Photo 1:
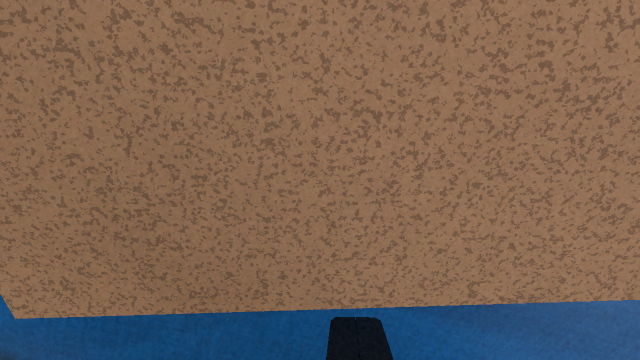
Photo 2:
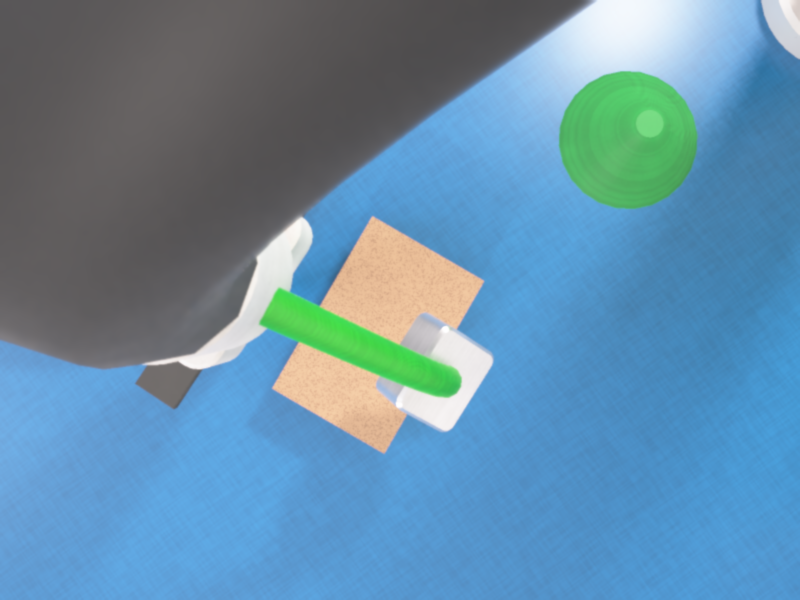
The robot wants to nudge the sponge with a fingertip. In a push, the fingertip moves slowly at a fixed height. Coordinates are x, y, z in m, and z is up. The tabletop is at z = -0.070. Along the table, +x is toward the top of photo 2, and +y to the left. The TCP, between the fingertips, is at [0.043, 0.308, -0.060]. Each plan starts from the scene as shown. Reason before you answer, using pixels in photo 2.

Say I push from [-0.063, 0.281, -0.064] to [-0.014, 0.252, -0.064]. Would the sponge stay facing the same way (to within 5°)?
Center of mass: [379, 333]
Path: [328, 471] to [379, 384]
Looking along the push, its line passes 0.014 m right of the center of mass.
Pushing on the right turns it counterclockwise.
Answer: No

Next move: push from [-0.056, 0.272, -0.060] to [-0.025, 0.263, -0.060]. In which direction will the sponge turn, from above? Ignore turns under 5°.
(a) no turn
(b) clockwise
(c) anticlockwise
Center of mass: [379, 333]
Path: [342, 459] to [359, 404]
Looking along the push, its line passes 0.001 m right of the center of mass.
That leaves almost no lever to turn it.
Answer: a

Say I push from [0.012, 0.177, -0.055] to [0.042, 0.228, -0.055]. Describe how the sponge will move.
Center of mass: [379, 333]
Path: [514, 338] to [422, 284]
Looking along the push, its line passes 0.036 m right of the center of mass.
Pushing on the right turns it counterclockwise.
Answer: It slides, and turns counterclockwise by about 20° (seen from above).
